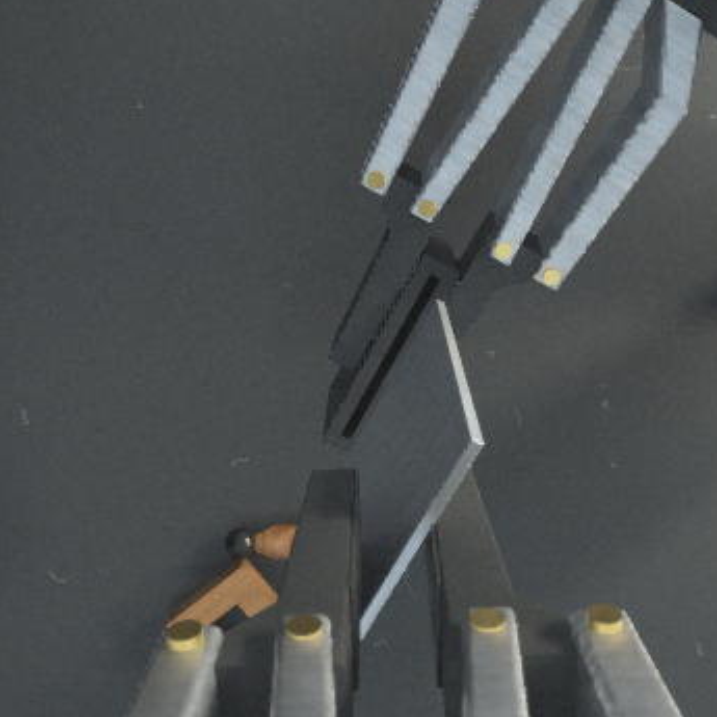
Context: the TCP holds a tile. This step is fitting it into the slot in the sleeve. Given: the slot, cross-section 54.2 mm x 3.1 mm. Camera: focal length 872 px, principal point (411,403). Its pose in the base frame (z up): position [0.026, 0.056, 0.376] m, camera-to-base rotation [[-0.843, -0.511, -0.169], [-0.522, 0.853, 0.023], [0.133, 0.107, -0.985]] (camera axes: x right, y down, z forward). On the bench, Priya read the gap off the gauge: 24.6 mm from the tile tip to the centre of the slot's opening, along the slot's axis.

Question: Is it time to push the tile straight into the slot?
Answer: Yes. It's lined up and straight, so push it straight in.

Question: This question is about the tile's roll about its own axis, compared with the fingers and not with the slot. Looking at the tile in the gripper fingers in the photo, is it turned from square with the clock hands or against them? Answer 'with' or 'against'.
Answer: with

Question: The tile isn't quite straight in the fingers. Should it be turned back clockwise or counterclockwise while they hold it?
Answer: It should be turned back counterclockwise, 30 degrees.

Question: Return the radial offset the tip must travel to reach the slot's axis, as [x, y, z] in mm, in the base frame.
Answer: [0.0, 0.0, 0.0]

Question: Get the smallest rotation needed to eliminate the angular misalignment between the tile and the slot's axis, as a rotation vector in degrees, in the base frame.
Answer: [0, 0, 0]

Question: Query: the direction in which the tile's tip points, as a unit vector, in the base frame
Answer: [0.06, -0.27, -0.96]

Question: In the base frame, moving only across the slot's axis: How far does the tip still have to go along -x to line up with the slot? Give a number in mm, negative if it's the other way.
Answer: 0.0

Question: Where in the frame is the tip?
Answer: (389,390)

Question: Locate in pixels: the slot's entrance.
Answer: (388,359)

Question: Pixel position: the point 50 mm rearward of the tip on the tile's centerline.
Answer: (392,475)

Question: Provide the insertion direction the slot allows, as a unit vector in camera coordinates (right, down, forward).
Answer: [-0.03, -0.36, 0.93]

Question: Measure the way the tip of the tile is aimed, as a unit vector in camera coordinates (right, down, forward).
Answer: [-0.04, -0.36, 0.93]

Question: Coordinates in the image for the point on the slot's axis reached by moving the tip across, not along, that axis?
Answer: (389,390)

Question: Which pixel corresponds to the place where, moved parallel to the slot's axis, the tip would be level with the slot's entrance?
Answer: (388,359)
